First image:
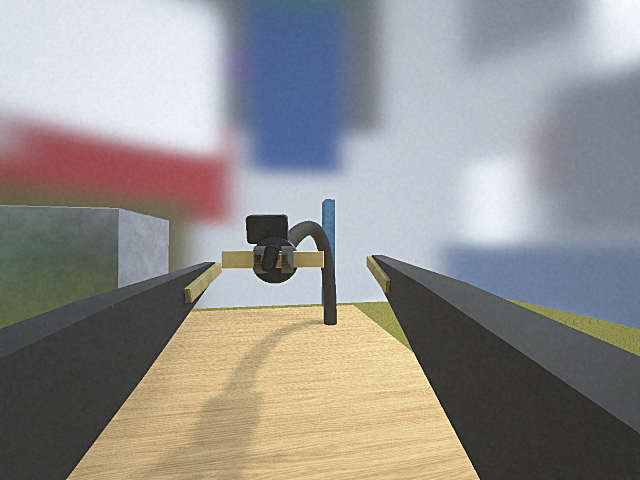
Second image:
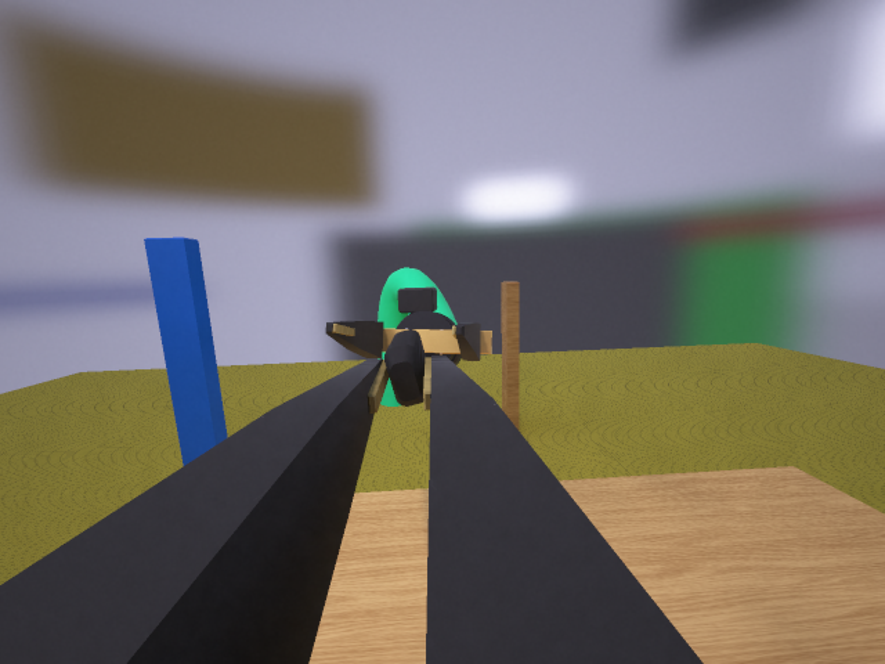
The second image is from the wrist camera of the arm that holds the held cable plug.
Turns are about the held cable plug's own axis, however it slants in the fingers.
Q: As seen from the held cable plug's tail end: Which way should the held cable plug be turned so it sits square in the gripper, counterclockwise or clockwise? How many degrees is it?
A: clockwise, 12°
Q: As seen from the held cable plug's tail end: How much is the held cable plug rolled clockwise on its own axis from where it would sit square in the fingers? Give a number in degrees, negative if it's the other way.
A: -12
